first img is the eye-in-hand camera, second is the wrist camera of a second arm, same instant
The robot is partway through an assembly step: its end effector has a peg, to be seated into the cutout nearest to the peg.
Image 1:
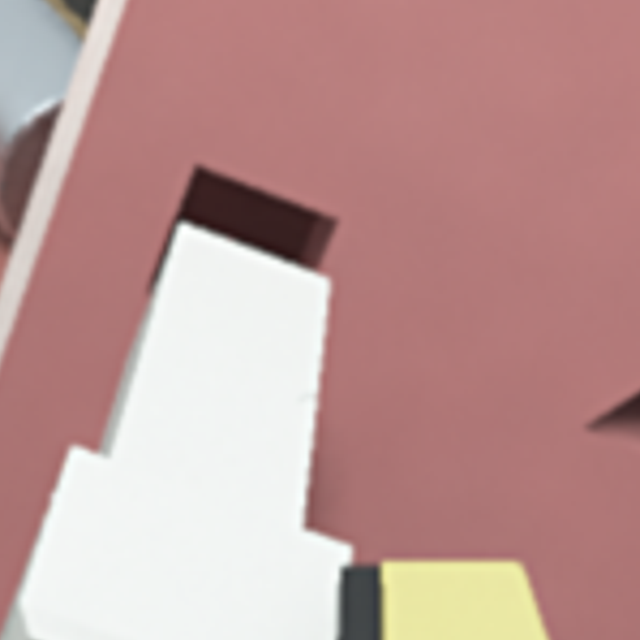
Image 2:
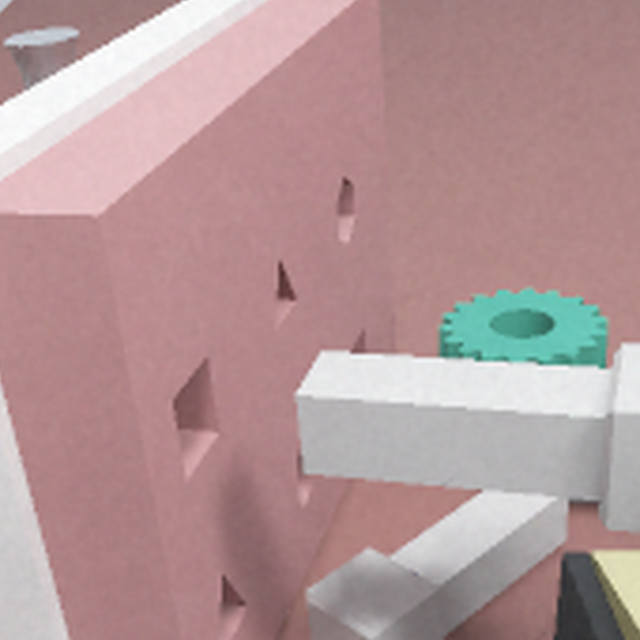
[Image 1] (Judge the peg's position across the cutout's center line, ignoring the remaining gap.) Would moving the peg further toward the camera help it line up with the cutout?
No
